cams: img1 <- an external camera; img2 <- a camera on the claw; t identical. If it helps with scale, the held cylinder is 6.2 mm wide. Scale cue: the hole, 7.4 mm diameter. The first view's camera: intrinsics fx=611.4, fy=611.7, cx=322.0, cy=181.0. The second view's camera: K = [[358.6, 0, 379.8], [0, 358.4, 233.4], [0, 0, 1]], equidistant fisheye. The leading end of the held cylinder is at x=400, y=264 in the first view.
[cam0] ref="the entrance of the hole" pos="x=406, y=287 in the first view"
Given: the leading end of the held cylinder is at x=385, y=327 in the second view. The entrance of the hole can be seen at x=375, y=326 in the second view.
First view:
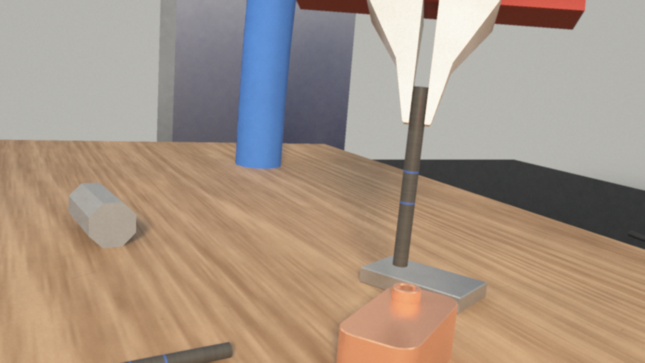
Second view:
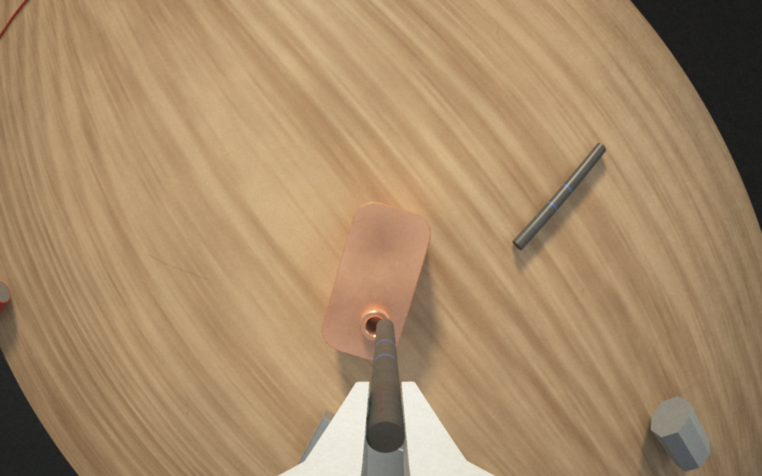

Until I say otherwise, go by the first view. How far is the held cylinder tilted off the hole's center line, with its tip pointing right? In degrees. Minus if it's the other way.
-1
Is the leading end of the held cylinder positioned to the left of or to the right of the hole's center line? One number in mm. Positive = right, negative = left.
-3.8
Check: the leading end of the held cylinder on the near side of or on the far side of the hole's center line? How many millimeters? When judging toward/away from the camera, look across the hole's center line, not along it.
2.1 mm to the near side
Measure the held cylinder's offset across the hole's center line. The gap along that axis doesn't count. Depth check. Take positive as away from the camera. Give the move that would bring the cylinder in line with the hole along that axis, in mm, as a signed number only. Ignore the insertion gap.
+2.1
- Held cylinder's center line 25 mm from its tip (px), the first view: x=407, y=206
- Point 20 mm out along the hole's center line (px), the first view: x=411, y=241
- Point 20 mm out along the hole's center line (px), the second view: x=374, y=341
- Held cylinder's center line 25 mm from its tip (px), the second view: x=385, y=348
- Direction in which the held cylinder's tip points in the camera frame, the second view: [0.01, 0.01, 1.00]
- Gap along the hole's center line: 9.9 mm
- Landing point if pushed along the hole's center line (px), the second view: x=384, y=320
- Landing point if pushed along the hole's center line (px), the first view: x=397, y=287
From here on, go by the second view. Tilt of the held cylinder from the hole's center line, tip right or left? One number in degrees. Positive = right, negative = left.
+1
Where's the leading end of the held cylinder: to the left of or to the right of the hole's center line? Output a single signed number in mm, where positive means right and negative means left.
+3.7
